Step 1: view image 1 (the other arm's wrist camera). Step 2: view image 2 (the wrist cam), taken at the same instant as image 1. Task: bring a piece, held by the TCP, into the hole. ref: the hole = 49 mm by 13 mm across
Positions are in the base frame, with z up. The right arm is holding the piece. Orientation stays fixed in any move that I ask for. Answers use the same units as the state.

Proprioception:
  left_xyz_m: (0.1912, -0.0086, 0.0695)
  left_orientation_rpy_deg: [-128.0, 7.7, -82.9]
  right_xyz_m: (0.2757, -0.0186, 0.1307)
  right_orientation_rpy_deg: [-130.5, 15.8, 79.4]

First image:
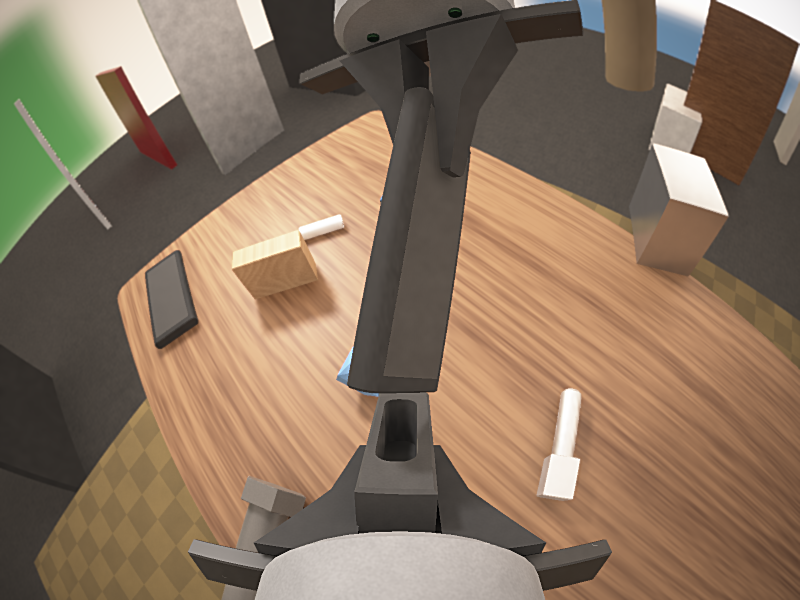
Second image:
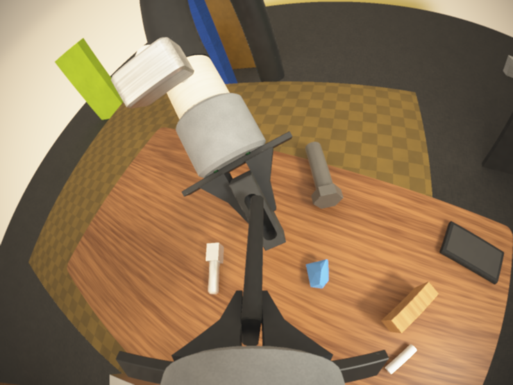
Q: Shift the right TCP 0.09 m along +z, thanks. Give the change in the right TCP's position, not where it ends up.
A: (0.0000, 0.0000, 0.0900)
